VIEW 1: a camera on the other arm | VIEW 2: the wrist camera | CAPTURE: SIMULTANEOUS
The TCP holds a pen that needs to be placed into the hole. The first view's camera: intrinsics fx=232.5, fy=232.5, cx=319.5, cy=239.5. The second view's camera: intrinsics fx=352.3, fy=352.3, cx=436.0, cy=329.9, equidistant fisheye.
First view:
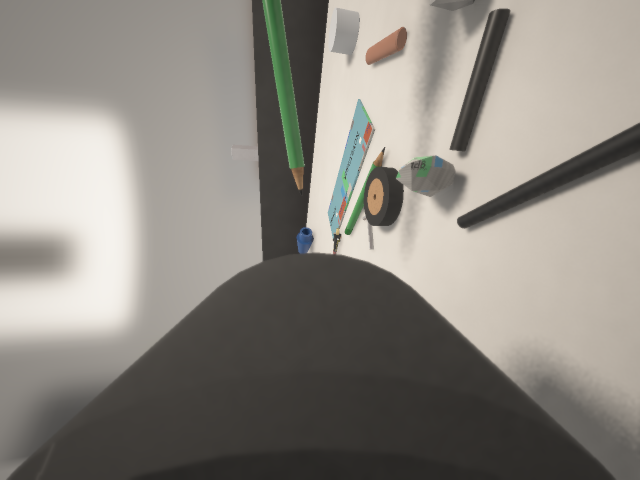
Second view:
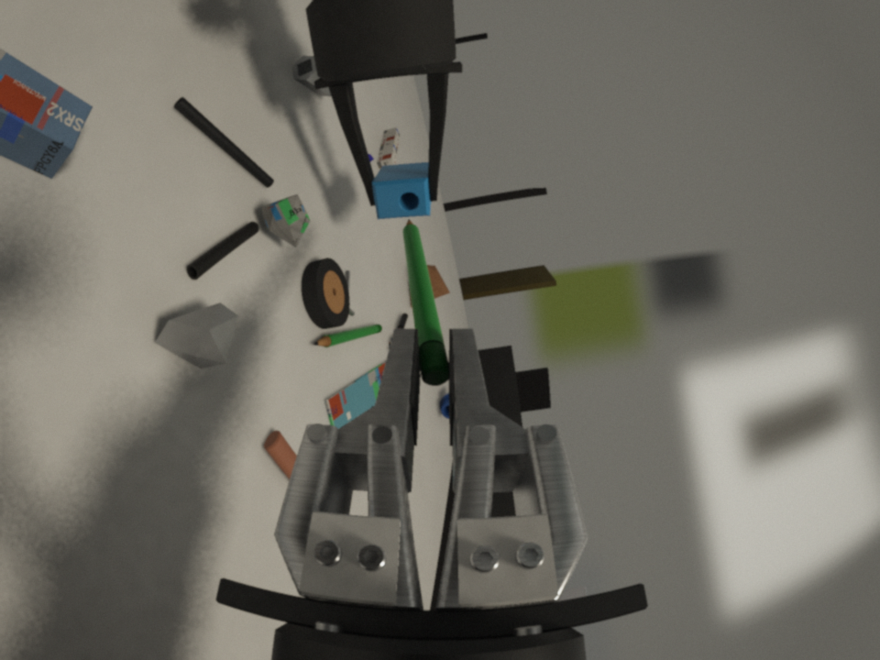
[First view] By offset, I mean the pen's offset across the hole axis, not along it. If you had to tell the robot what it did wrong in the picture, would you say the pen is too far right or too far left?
I'd say it's too far left.
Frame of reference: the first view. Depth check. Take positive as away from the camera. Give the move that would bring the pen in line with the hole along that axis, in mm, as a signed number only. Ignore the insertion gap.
+4
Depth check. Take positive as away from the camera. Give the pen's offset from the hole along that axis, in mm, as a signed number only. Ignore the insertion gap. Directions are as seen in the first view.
-4
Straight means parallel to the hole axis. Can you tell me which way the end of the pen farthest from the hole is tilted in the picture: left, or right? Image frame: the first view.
Left
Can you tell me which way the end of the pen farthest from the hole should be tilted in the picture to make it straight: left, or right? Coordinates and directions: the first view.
Right
